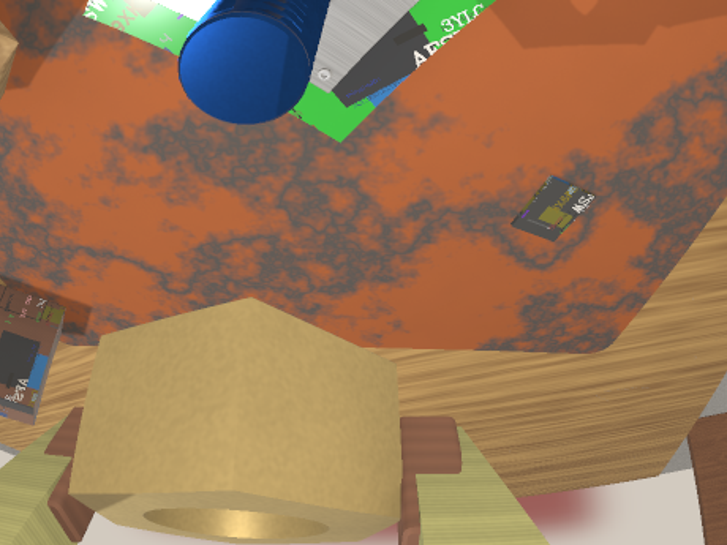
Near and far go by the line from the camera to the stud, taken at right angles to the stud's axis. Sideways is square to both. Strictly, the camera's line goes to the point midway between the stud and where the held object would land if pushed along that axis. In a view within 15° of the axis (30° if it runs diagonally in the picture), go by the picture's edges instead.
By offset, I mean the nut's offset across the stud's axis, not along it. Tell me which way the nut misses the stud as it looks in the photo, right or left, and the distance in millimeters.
Right, 13 millimeters
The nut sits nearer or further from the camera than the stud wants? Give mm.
Further, 20 mm.
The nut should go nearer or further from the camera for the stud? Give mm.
Nearer, 20 mm.
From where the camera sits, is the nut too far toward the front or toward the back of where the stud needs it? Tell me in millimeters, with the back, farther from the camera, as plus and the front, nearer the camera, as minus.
+20 mm
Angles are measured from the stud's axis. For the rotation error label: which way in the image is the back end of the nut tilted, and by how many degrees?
Right, 2°
